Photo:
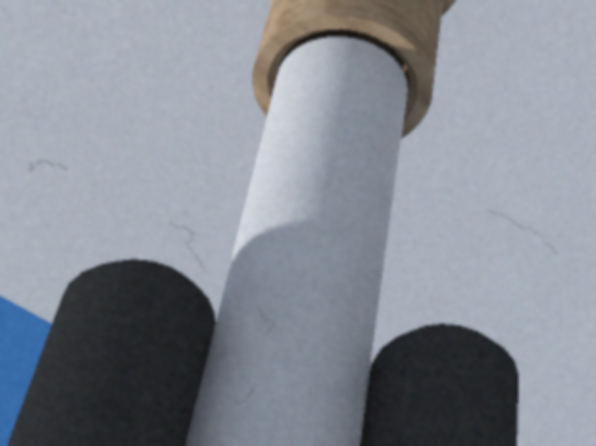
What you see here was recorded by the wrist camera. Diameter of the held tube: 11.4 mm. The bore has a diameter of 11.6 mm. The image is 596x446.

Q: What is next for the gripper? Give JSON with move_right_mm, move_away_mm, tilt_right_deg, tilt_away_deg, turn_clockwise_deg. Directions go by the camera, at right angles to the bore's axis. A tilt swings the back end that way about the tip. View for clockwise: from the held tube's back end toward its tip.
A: {"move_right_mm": 0.0, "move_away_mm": 0.0, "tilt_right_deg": 0, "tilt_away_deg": 0, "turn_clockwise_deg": 0}
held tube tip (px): (342, 87)
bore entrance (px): (342, 86)
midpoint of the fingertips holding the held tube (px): (293, 341)
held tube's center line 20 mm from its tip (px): (305, 276)
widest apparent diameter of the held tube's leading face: 130 px
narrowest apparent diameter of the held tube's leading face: 97 px
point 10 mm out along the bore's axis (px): (325, 173)
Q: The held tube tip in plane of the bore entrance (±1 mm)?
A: yes
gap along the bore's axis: 0.2 mm
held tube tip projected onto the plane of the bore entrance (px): (342, 86)
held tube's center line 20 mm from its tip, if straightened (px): (305, 276)
